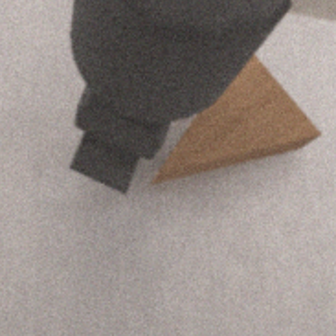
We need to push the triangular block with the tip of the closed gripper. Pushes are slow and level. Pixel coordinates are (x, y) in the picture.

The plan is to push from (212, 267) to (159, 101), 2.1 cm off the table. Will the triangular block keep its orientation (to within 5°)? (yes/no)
no
